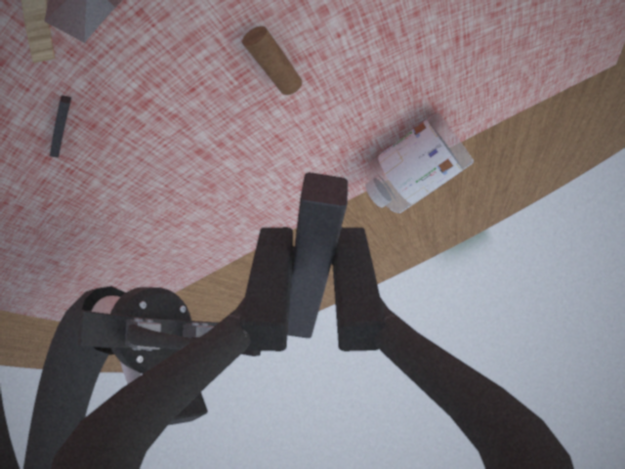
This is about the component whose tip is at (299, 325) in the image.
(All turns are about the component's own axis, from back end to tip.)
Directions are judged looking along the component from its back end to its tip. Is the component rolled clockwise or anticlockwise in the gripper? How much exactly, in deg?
clockwise, 6°
